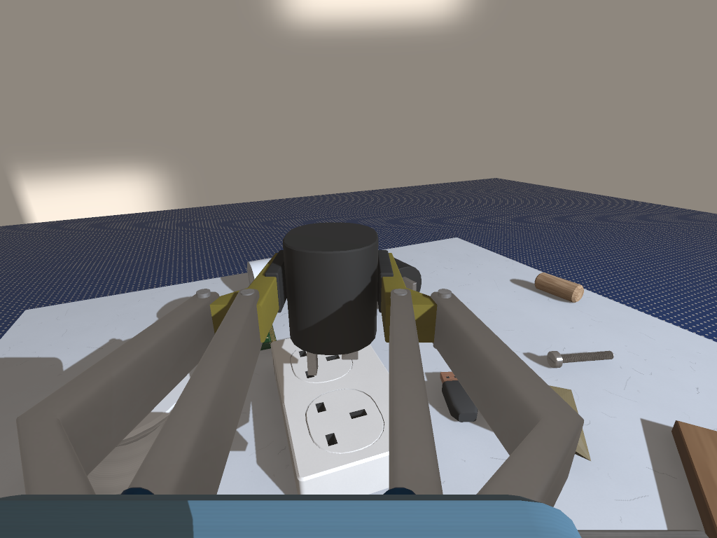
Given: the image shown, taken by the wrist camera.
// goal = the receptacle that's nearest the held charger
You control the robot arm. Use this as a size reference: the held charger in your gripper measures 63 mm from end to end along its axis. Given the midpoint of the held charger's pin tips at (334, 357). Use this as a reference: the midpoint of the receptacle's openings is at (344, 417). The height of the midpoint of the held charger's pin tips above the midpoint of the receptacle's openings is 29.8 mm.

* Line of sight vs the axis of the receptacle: 46 degrees
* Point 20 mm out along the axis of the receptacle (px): (342, 385)
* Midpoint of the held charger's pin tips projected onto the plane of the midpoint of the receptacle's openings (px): (337, 405)
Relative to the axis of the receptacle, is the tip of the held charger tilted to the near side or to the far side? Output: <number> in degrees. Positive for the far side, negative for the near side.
0
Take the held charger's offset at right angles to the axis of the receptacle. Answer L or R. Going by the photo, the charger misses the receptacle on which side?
L
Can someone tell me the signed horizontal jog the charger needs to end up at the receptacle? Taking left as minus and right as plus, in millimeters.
+3 mm
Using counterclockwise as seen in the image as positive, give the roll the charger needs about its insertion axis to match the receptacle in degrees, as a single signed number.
19
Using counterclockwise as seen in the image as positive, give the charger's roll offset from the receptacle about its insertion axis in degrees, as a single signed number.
-19
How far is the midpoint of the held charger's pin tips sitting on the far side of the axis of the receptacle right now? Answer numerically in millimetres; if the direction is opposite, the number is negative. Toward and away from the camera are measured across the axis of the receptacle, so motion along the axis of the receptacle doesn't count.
9
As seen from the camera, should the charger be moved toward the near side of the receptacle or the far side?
near
